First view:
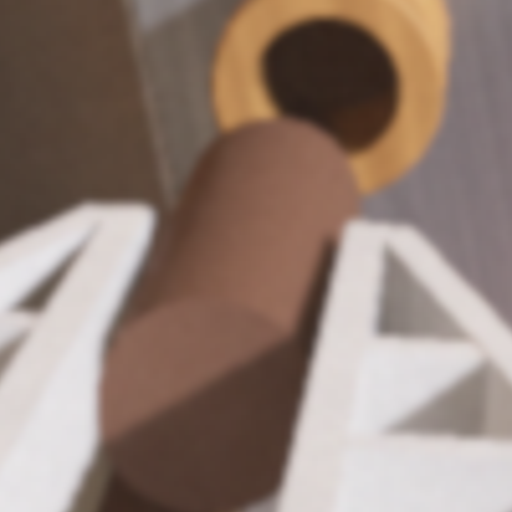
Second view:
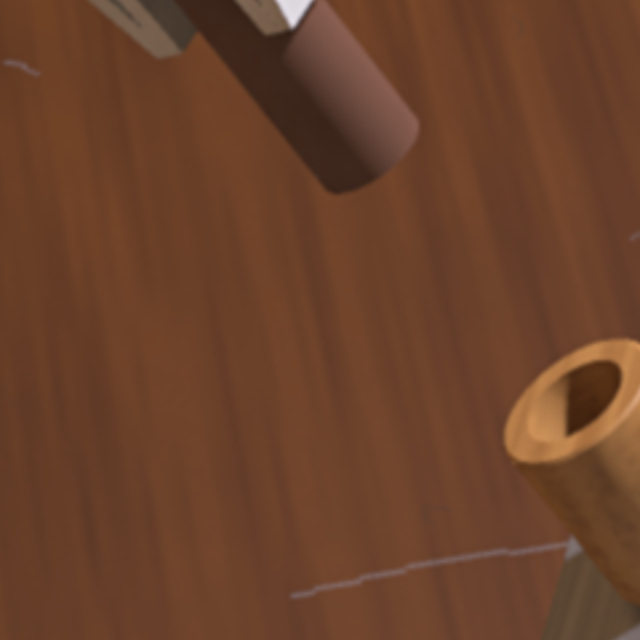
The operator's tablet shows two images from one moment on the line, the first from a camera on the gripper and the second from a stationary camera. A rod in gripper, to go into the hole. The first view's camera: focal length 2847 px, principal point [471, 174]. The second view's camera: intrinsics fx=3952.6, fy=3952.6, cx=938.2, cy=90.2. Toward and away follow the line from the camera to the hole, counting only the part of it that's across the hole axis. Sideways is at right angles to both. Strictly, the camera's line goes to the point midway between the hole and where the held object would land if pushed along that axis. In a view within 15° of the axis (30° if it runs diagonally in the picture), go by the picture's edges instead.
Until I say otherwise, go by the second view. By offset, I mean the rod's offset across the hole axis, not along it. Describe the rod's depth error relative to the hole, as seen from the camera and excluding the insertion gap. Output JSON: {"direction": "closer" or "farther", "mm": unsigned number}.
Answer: {"direction": "farther", "mm": 1.0}
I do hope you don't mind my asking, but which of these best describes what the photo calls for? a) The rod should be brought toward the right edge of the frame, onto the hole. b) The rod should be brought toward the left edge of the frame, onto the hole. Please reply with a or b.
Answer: a
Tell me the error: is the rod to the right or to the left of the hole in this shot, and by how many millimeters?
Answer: To the left, 0.9 millimeters
